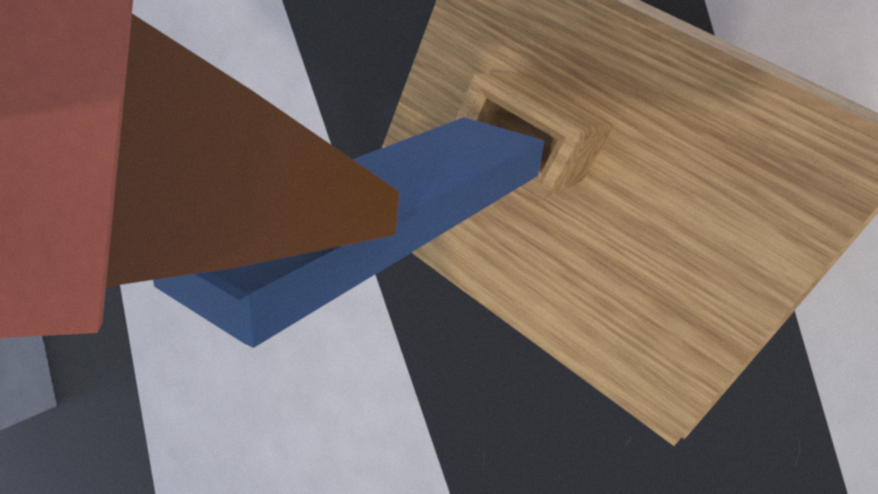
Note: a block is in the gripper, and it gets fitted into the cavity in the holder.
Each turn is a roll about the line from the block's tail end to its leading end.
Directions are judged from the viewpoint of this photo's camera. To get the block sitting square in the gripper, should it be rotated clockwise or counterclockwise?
counterclockwise
